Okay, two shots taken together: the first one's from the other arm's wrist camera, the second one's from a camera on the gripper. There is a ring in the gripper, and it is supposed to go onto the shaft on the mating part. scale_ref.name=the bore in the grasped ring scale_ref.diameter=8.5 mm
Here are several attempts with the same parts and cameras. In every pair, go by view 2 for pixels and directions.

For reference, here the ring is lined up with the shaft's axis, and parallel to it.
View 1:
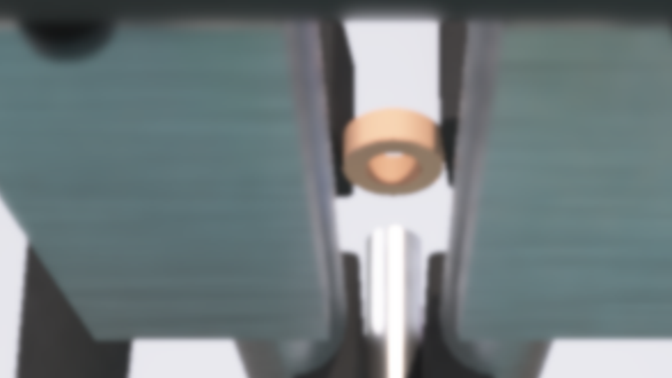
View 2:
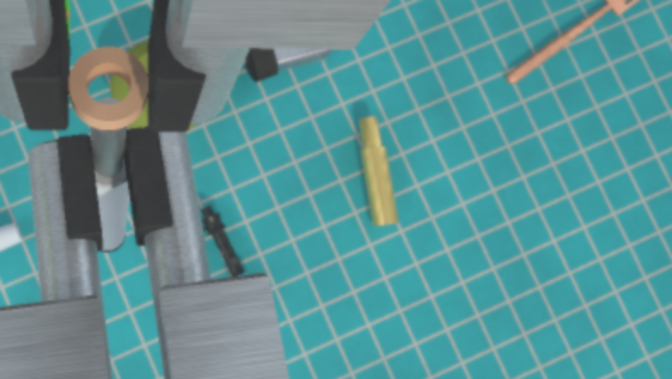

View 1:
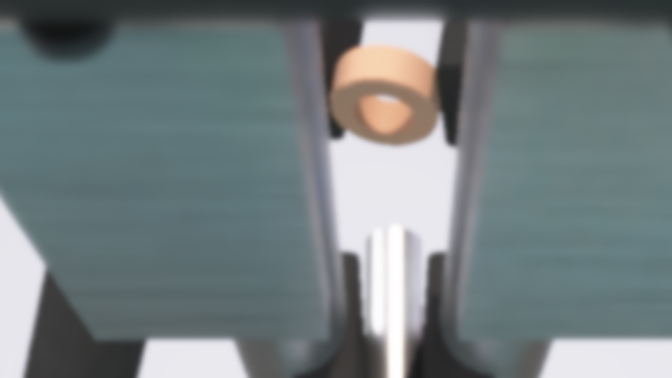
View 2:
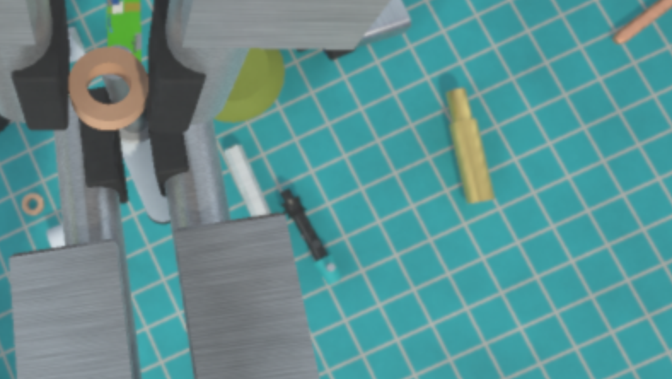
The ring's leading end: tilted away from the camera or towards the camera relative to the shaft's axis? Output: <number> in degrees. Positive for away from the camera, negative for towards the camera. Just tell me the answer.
3
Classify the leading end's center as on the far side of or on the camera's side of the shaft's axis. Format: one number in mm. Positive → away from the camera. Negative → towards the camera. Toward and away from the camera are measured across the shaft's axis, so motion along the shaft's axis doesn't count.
-12

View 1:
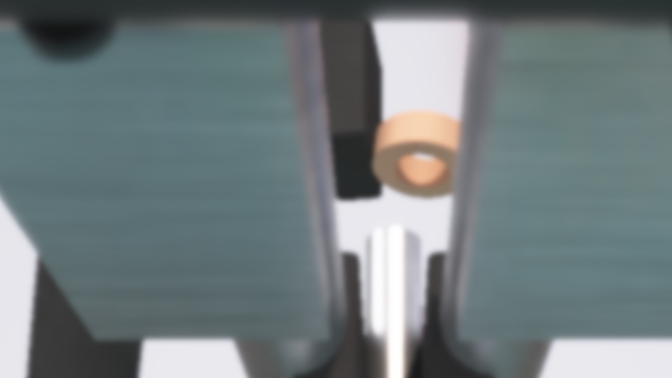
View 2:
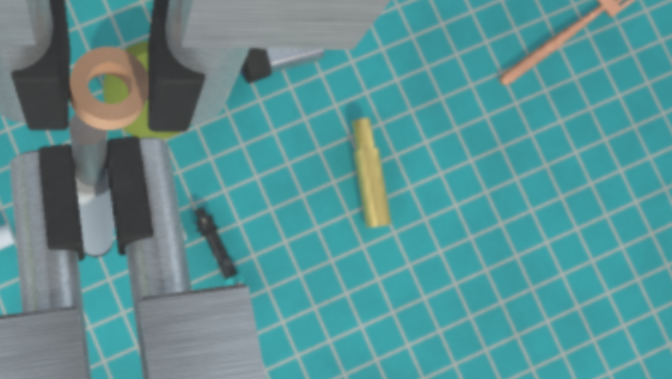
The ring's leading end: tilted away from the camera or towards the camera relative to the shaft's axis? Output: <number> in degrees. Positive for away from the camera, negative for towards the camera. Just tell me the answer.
-1
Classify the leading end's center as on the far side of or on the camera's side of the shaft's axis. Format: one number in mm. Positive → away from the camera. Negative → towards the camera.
2

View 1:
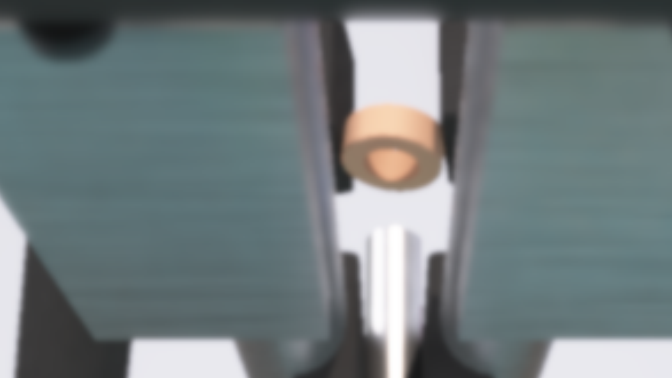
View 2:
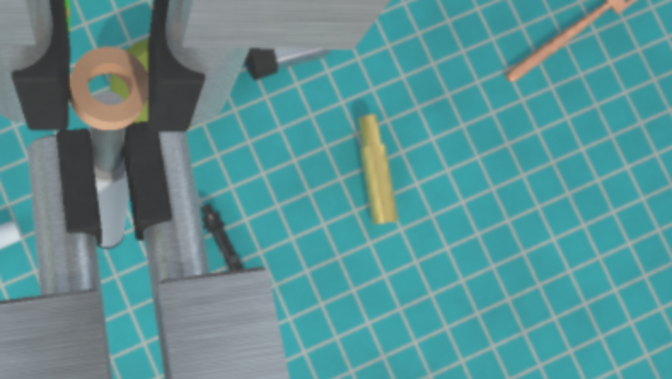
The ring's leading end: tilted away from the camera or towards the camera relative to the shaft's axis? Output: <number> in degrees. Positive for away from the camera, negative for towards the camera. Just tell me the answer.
1
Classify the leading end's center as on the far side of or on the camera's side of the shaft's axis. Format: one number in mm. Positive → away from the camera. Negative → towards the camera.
-1

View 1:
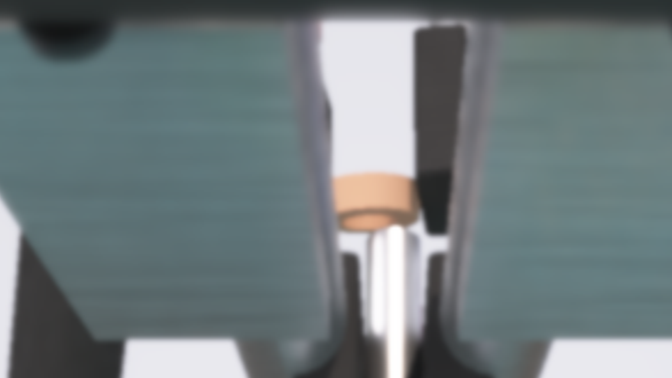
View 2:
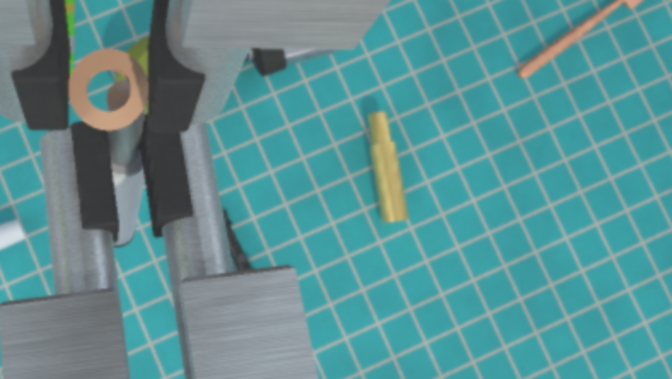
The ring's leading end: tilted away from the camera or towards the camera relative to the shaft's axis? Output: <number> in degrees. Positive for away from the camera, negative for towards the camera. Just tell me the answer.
17
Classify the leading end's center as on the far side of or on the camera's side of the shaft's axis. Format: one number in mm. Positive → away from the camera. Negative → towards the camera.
0
